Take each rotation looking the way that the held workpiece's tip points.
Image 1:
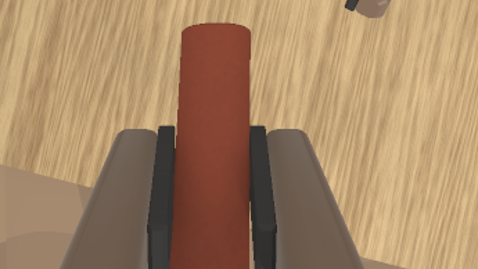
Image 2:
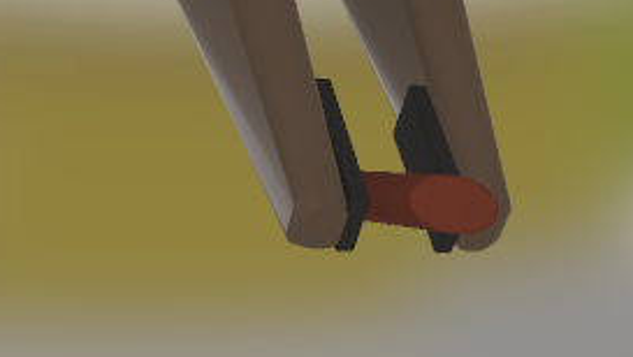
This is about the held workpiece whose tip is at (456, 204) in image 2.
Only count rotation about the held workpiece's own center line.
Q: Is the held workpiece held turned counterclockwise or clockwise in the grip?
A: counterclockwise
